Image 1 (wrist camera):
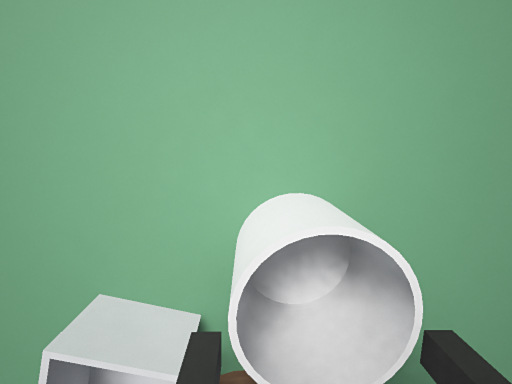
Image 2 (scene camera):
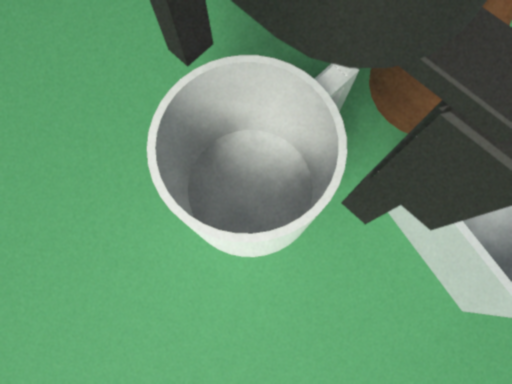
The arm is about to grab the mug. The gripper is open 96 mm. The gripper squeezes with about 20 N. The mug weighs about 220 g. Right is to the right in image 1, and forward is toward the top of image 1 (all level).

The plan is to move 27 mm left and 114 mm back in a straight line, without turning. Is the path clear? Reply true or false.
true
